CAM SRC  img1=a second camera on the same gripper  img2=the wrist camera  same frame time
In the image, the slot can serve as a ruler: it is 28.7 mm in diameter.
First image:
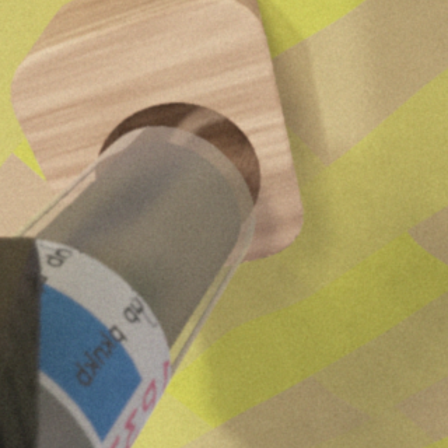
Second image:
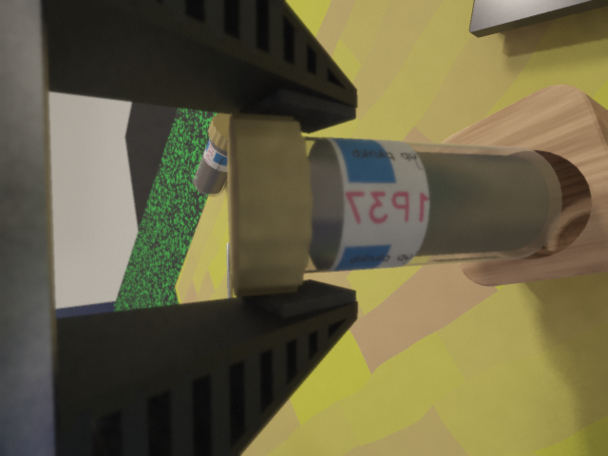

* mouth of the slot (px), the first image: [177, 182]
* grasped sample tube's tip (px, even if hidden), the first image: [175, 205]
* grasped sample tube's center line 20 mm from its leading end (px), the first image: [119, 273]
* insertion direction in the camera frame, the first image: [0.06, -0.61, 0.79]
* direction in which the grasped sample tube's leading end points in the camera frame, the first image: [0.41, -0.58, 0.70]
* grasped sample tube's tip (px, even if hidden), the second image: [509, 203]
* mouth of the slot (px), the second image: [522, 205]
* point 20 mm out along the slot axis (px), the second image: [487, 203]
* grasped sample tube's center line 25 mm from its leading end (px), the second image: [423, 204]
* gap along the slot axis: 7.9 mm
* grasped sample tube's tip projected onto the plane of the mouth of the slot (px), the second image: [522, 204]
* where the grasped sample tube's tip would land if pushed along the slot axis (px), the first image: [177, 181]
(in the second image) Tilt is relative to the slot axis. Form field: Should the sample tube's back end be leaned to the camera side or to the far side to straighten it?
The back end should be leaned 21° to the camera side.
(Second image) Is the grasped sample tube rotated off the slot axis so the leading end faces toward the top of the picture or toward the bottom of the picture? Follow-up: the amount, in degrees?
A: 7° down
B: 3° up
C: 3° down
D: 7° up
B
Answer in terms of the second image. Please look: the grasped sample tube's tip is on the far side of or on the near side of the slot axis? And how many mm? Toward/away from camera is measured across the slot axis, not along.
0.0 mm
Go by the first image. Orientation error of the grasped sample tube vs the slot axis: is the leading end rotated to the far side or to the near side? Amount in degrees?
3° to the near side
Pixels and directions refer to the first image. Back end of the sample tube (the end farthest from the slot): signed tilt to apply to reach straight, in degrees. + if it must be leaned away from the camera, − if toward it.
-3°
